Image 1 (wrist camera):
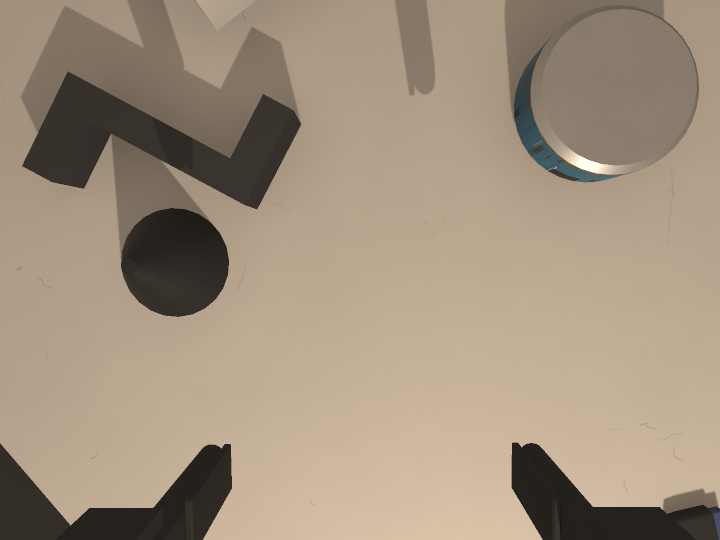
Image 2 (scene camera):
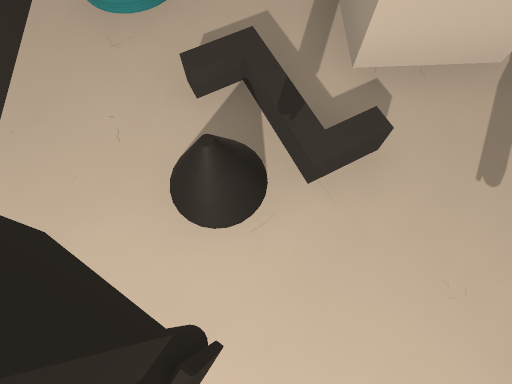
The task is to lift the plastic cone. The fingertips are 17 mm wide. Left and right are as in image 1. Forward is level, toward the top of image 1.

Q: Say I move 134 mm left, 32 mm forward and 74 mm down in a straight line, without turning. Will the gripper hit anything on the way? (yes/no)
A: no
